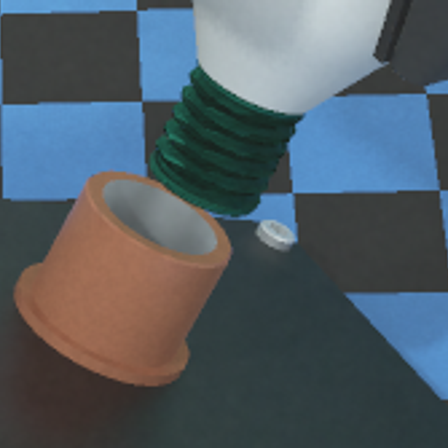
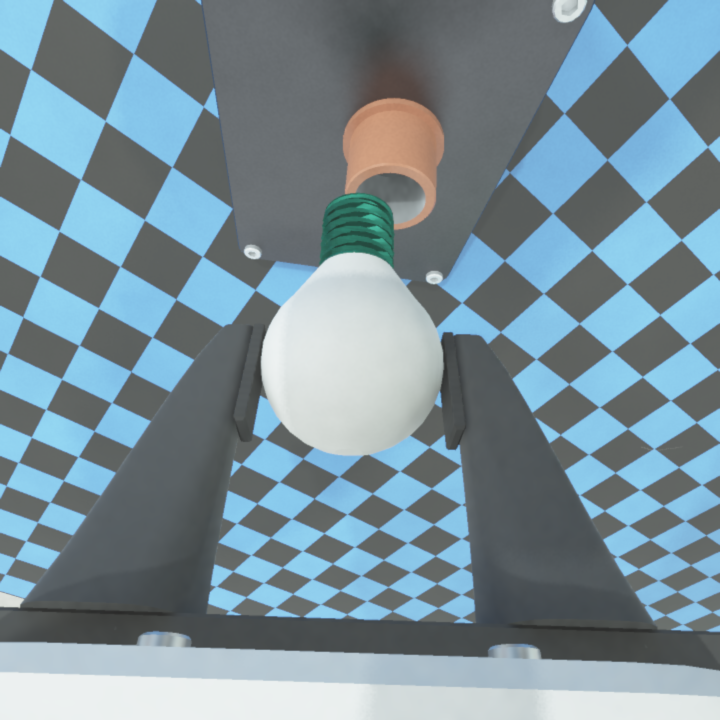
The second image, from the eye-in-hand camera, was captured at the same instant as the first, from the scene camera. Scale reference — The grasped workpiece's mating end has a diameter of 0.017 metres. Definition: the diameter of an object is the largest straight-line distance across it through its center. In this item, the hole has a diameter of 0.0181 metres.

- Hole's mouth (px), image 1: (159, 216)
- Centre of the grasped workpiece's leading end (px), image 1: (200, 185)
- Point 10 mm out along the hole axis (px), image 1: (191, 158)
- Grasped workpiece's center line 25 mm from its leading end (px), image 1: (280, 29)
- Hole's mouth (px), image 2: (390, 200)
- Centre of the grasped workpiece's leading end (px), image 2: (358, 216)
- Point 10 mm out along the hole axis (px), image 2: (388, 231)
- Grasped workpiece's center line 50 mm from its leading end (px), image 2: (350, 419)
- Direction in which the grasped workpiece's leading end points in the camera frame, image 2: [0.03, -0.91, 0.41]
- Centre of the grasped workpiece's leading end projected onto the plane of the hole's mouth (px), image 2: (361, 182)
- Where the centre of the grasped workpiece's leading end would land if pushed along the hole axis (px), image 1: (166, 247)
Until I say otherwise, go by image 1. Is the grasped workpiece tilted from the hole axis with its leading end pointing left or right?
Right
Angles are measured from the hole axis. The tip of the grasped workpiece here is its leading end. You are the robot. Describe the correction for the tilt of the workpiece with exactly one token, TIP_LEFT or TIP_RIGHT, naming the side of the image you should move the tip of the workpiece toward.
TIP_LEFT
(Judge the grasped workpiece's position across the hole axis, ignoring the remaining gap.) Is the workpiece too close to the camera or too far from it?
Too close
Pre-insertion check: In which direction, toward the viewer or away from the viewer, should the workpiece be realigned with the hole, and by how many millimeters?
Away from the viewer, 8 mm
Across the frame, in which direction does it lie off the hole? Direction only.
right
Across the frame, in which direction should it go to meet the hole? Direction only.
left
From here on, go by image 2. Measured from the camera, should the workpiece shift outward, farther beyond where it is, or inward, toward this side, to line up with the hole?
Outward
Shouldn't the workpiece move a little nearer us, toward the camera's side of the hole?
No
